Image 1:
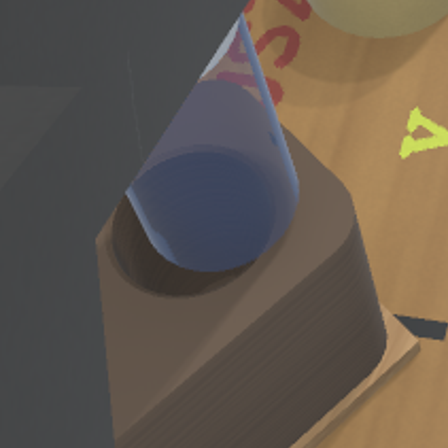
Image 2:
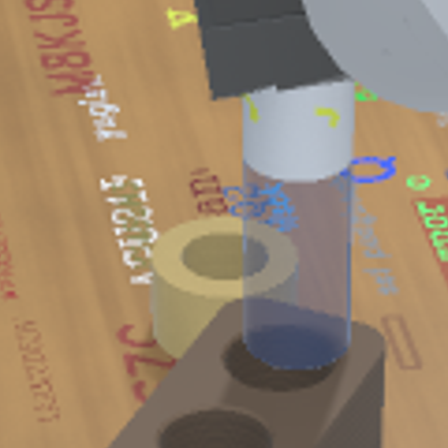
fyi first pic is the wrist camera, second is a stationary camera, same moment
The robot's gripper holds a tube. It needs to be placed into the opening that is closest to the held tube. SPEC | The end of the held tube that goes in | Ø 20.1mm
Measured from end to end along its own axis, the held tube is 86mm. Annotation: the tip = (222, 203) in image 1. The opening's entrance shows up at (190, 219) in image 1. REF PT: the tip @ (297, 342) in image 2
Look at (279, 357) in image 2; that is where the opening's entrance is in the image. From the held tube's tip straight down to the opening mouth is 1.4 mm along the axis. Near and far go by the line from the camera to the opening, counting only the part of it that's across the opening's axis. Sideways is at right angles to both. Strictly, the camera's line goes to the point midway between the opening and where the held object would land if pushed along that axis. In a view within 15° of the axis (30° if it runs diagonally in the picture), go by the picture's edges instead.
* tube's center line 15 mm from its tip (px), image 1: (199, 146)
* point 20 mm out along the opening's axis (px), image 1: (158, 143)
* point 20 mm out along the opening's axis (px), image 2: (280, 270)
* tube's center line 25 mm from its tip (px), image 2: (297, 233)
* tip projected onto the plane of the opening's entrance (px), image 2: (297, 348)
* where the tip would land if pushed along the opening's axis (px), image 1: (224, 208)
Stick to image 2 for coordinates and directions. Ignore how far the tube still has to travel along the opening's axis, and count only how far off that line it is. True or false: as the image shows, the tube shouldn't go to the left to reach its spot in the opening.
False
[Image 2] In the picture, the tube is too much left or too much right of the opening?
Too much right
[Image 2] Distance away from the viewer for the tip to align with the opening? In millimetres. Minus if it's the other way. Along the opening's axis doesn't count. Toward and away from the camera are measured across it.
-3
